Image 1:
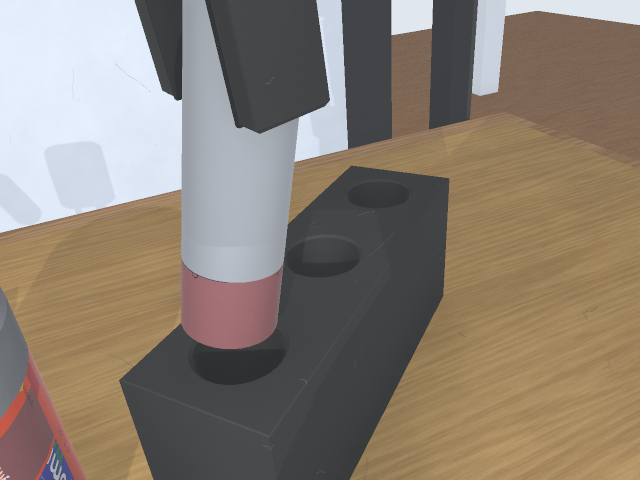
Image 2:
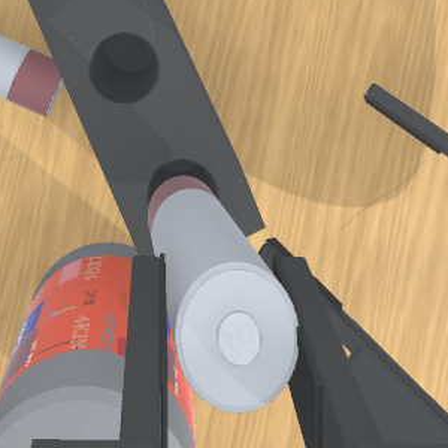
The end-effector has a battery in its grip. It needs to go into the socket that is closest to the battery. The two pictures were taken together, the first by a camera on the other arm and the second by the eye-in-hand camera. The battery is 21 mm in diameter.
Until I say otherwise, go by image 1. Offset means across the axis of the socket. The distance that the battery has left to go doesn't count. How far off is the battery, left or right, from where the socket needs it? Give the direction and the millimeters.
1 mm left

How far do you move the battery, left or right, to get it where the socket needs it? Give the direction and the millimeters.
1 mm right

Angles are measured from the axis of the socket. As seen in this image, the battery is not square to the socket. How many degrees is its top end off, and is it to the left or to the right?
11 degrees, to the right

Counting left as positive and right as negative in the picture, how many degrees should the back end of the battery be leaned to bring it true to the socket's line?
11°

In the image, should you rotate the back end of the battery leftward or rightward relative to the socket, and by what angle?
Leftward, 11°
